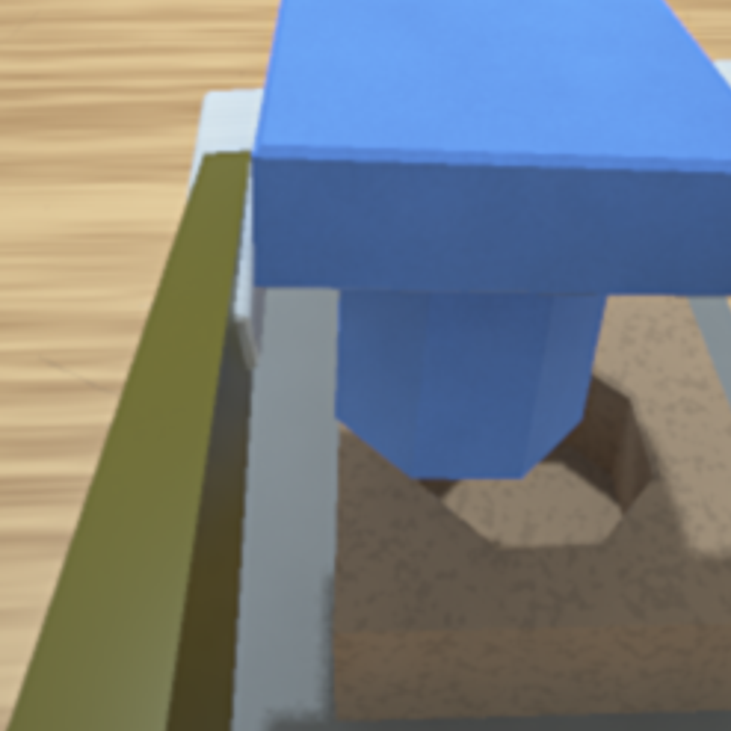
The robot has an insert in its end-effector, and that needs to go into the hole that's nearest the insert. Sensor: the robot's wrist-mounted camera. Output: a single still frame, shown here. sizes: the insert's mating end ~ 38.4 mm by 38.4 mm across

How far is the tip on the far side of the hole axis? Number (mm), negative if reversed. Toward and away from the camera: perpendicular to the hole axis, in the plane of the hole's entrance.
-9.8

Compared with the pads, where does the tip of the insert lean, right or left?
Left

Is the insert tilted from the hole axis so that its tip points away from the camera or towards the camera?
Towards

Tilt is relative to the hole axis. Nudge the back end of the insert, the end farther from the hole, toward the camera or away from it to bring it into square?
Toward the camera

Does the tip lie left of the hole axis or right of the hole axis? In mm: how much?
13.9 mm left

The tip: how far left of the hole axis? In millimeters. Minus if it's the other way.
13.9

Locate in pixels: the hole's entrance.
(530, 434)

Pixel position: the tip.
(454, 381)

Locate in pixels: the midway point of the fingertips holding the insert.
(482, 101)

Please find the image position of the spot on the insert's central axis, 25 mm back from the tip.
(469, 257)

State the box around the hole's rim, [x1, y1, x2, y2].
[414, 347, 650, 542]

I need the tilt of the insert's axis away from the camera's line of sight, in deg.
46

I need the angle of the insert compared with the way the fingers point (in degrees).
102

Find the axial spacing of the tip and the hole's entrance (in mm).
22.8

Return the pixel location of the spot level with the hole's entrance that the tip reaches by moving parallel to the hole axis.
(446, 468)
